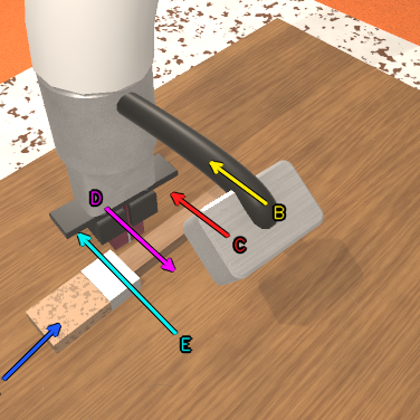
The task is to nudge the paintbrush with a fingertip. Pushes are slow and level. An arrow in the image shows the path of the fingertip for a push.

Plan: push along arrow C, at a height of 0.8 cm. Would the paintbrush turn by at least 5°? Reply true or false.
true

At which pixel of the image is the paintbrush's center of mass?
(137, 260)

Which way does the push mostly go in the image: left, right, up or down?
left

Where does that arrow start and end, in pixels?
From (227, 235) to (173, 194)
